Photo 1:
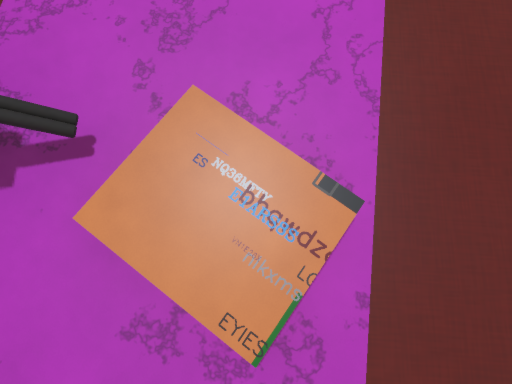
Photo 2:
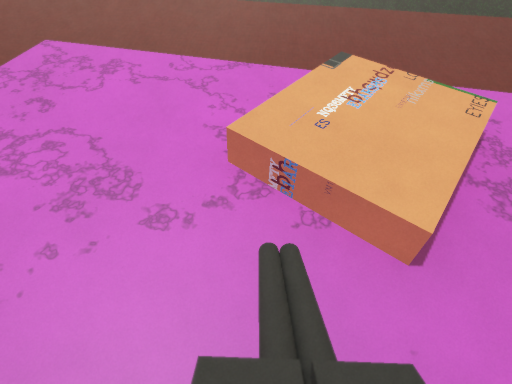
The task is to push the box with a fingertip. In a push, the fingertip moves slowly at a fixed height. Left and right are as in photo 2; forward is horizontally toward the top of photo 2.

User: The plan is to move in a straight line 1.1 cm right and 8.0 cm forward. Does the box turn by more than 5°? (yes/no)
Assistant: yes

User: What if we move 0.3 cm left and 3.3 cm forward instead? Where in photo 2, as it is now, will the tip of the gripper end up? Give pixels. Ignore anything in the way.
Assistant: [268, 191]

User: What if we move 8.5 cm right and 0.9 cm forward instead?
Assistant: [485, 237]
